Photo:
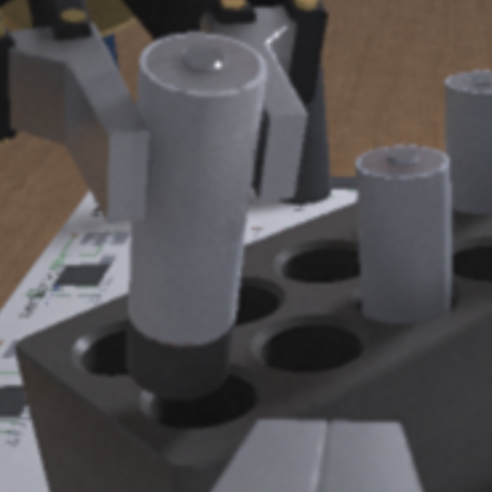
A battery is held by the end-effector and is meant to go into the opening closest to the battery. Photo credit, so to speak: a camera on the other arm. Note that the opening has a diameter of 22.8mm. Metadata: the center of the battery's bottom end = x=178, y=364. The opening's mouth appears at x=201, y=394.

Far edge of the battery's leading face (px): x=175, y=329
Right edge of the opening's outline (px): x=255, y=385
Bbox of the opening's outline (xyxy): [148, 366, 256, 424]
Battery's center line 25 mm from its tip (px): x=184, y=270
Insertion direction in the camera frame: [0.04, 0.82, 0.58]
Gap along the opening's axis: 8 mm
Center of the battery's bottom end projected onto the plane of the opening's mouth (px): x=183, y=398
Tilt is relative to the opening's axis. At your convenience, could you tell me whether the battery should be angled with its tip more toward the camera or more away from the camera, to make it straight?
Toward
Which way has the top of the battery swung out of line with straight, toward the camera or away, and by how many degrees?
Toward the camera, 15°
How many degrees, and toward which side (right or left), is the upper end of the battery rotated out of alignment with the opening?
9° to the right
